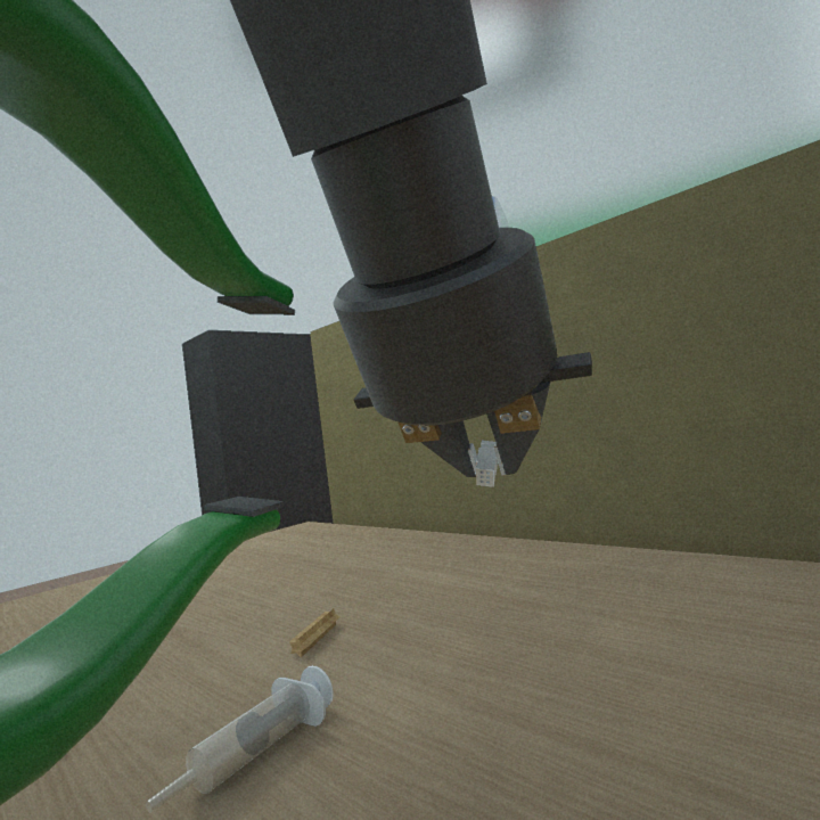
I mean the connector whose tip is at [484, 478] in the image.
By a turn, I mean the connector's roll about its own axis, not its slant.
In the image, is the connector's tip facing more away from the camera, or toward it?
toward
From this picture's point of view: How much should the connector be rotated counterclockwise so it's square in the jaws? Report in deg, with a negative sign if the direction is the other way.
16
